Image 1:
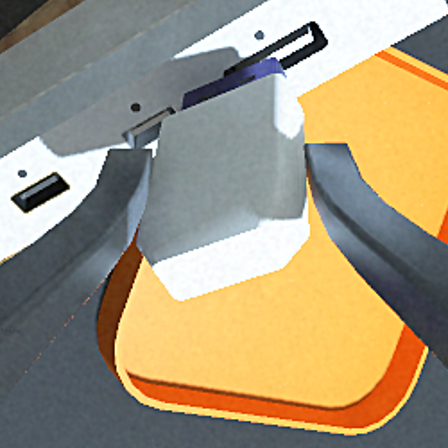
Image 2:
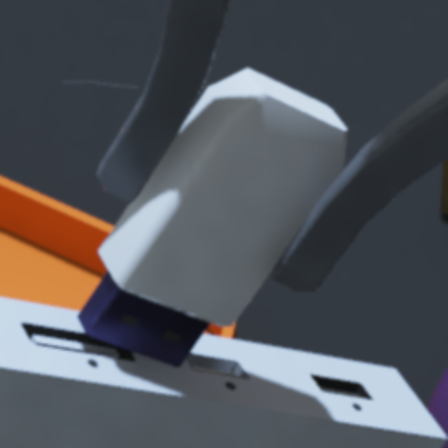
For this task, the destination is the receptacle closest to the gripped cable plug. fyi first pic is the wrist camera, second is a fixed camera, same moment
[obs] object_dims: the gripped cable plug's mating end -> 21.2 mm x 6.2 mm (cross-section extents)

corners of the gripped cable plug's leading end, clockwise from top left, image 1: (181, 94), (275, 54), (288, 79), (195, 116)
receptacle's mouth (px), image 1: (275, 59)

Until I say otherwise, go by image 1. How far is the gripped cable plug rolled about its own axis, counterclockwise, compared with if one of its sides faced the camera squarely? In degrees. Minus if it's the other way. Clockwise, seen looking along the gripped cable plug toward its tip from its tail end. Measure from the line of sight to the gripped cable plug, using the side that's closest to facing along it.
+31
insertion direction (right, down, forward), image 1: [-0.04, -0.51, 0.86]
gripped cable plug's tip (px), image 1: (234, 86)
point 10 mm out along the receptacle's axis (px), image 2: (104, 295)
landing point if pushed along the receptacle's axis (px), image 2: (124, 349)

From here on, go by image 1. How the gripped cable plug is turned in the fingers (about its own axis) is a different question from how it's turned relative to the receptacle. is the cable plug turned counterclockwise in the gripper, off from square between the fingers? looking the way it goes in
yes

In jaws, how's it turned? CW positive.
-26°
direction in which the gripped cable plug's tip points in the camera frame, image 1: [0.06, -0.57, 0.82]
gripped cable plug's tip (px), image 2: (128, 342)

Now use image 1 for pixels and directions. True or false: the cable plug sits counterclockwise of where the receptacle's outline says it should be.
False.

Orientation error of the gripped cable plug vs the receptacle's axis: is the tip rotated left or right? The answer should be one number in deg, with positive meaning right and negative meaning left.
+6

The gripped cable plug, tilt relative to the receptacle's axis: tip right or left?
right
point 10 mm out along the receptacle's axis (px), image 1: (280, 81)

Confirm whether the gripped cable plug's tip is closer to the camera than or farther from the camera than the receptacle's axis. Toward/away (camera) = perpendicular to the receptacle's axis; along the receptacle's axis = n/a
farther
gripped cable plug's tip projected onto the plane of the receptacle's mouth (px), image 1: (234, 83)
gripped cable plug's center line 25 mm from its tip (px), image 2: (207, 228)
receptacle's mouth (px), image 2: (78, 342)
